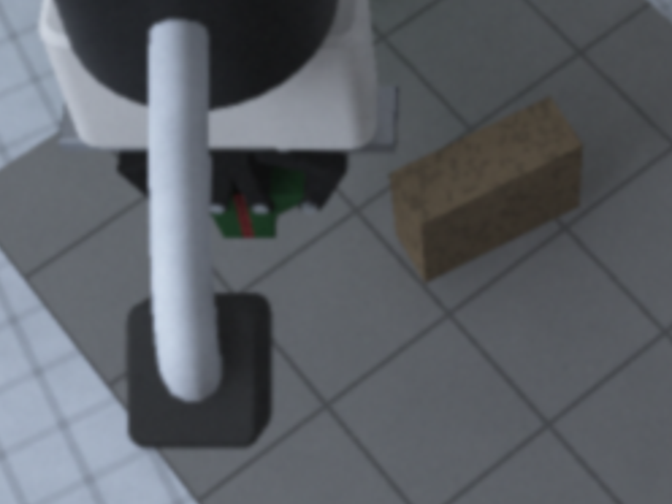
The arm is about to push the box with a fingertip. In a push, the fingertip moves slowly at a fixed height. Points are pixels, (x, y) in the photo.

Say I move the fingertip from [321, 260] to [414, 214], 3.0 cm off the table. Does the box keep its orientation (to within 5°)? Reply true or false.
true
